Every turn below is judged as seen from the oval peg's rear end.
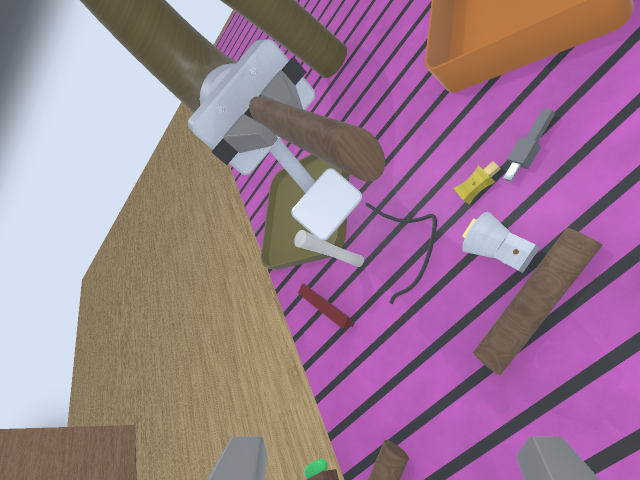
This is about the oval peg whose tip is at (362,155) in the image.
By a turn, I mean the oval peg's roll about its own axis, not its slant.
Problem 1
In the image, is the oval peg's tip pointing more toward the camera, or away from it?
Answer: toward
